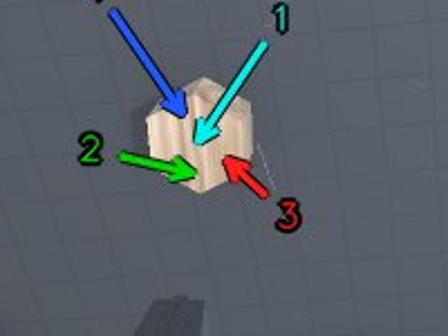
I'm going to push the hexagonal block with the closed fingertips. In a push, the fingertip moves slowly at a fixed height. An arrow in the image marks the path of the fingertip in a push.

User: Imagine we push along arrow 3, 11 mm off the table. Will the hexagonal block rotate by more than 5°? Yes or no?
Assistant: No
